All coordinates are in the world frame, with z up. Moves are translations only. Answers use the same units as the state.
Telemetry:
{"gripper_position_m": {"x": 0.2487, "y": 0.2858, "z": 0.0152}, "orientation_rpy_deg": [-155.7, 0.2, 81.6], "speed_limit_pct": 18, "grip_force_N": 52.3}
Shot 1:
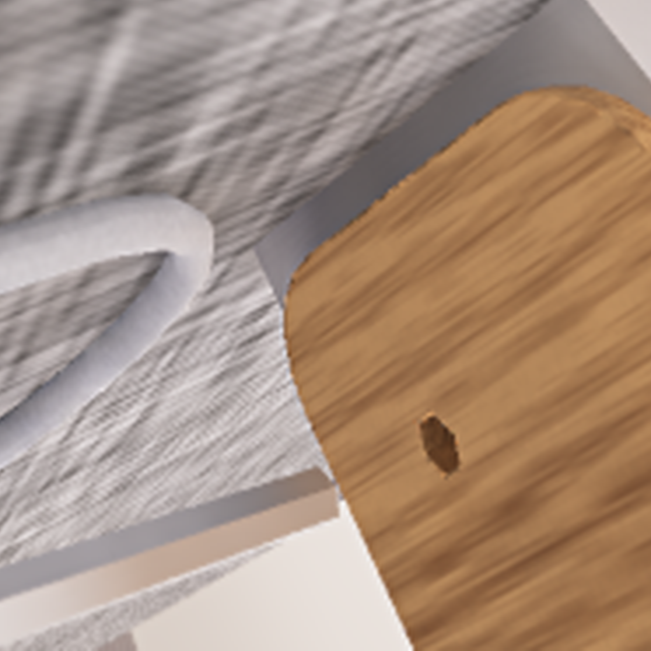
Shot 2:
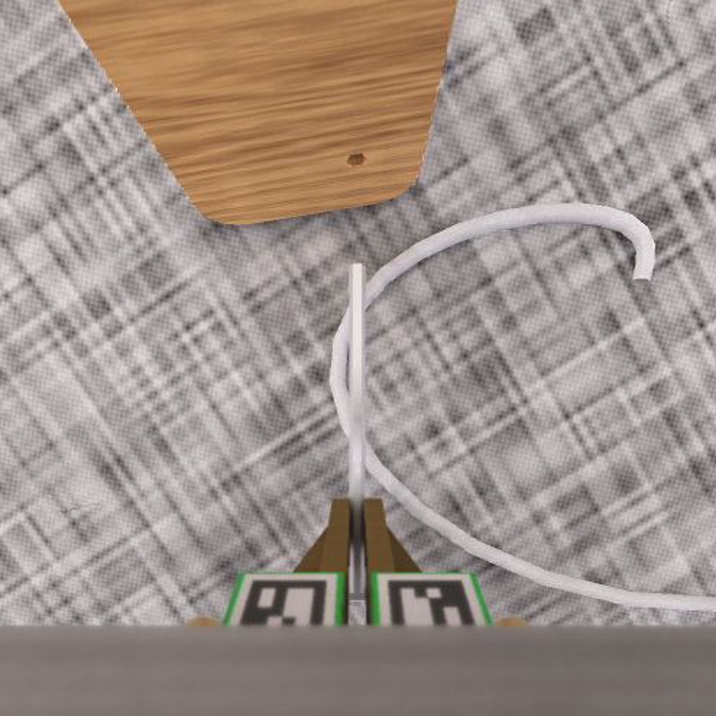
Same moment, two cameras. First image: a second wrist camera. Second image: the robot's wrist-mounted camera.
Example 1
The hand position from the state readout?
{"x": 0.2487, "y": 0.2858, "z": 0.0152}
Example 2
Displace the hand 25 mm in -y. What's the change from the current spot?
{"x": 0.0000, "y": -0.0250, "z": 0.0000}
